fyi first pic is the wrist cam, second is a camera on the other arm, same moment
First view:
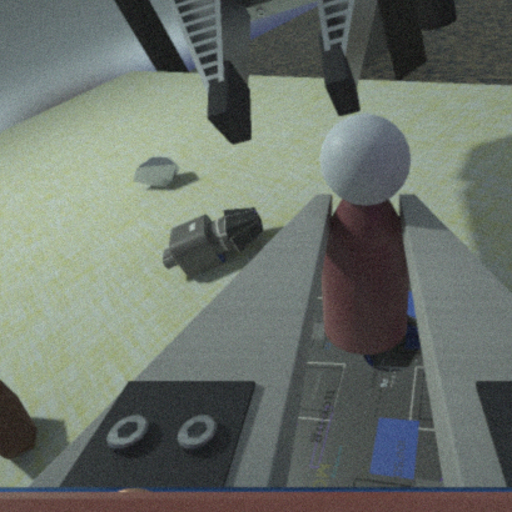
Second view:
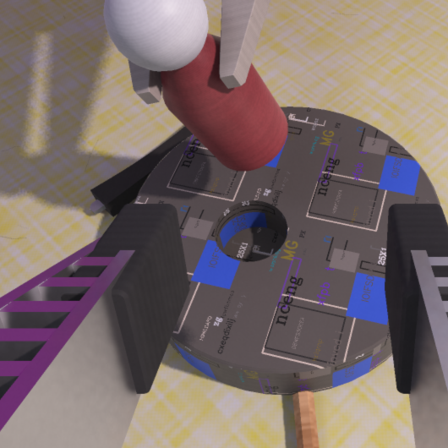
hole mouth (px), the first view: (393, 340)
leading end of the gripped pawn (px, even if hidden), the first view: (365, 325)
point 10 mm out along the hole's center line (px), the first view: (386, 326)
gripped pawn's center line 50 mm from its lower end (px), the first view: (365, 180)
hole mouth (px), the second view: (251, 230)
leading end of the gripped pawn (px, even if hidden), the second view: (250, 135)
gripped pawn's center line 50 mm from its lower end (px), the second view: (170, 35)
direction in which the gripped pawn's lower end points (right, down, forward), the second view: [0.26, 0.31, 0.92]
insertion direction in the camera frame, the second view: [-0.02, 0.51, 0.86]
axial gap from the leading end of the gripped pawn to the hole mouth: 33.2 mm
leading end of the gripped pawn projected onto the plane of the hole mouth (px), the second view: (260, 195)
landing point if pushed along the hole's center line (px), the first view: (390, 378)

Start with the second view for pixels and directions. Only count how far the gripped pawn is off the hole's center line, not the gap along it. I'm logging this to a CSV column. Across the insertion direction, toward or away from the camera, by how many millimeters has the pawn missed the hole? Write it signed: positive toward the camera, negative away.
-14.8

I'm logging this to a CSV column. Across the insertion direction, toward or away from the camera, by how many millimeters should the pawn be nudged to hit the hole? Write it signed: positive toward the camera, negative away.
14.8

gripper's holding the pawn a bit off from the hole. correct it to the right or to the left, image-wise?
to the left

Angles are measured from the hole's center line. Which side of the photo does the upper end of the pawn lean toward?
The left.

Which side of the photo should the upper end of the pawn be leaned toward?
The right.

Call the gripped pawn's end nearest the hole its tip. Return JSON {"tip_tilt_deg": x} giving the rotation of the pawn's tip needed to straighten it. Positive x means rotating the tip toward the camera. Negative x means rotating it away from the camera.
{"tip_tilt_deg": 8.2}

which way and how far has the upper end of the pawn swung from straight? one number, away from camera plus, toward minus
-8.2°
